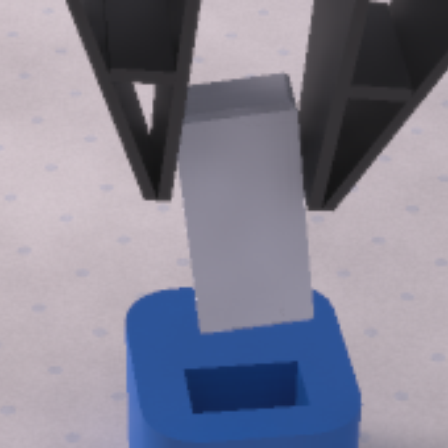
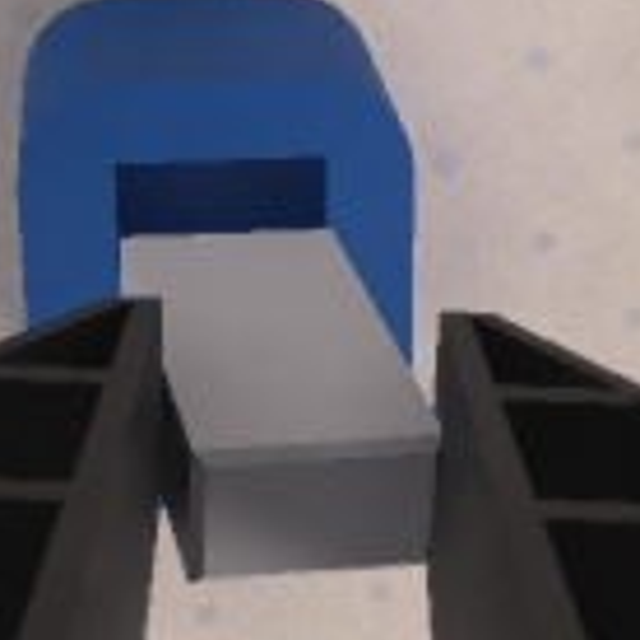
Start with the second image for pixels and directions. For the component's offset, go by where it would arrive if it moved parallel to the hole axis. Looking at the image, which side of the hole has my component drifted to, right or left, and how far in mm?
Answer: Left, 1 mm
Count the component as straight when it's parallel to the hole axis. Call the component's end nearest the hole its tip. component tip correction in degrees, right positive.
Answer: 6
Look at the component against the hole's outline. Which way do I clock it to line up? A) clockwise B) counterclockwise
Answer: B
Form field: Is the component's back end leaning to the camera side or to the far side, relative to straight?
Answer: The back end leans 3° to the far side.
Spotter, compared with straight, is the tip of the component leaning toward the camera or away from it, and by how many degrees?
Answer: Toward the camera, 3°
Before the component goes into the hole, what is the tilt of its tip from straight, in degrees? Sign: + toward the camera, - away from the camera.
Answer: +3°
